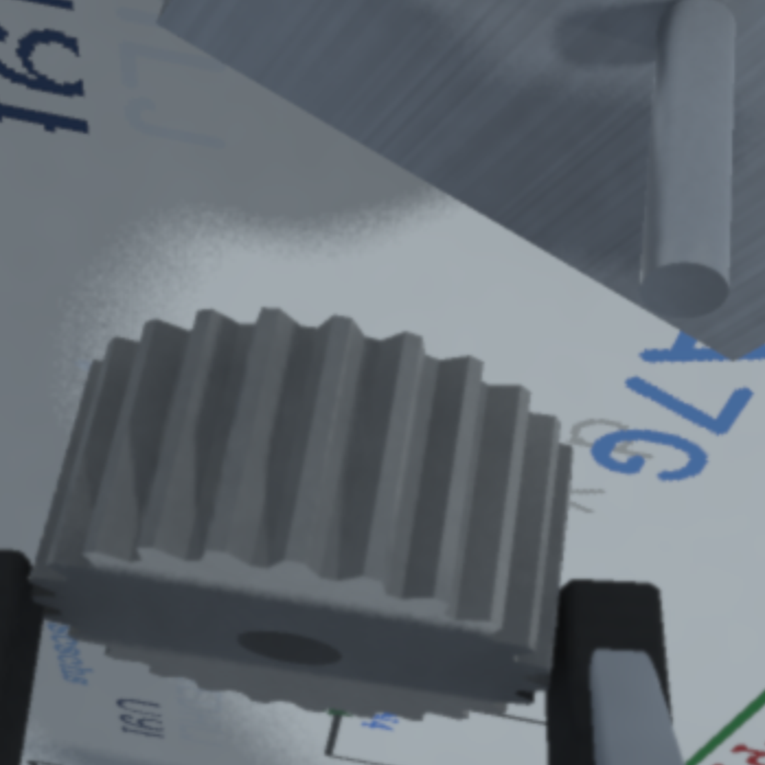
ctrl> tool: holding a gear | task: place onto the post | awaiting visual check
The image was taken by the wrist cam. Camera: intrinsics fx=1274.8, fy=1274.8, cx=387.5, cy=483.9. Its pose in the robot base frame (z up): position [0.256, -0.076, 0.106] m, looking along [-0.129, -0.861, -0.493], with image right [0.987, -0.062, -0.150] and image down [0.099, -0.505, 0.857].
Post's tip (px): [683, 291]
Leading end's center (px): [329, 439]
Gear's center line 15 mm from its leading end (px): [295, 617]
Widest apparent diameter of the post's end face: 89 px
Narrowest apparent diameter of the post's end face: 55 px
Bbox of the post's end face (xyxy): [639, 262, 728, 318]
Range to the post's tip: 10.5 cm
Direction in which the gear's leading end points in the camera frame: [0.15, -0.90, 0.40]
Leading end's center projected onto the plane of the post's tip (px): [358, 300]
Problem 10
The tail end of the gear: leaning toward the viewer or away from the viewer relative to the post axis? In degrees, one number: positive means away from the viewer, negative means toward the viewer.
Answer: 6.1
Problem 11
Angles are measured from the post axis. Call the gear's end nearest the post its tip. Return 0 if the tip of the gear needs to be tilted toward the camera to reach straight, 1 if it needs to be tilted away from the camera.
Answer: 1
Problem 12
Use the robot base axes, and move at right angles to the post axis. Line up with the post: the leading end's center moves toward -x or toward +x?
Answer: +x
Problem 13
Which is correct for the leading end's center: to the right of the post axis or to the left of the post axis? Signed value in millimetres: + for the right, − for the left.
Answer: -26
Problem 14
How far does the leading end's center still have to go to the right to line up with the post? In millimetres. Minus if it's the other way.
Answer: 26
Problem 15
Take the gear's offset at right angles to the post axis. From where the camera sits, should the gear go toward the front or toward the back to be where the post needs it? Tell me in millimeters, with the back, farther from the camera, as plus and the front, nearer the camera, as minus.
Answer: -6 mm
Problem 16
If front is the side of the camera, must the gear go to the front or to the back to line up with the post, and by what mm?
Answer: To the front, 6 mm.
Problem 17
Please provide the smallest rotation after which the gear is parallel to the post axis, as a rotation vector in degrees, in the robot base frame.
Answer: [-6, 1, 0]
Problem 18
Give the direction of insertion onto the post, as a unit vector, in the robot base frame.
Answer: [0.00, 0.00, -1.00]
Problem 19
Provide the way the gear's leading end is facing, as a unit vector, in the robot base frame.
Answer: [0.01, 0.11, -0.99]
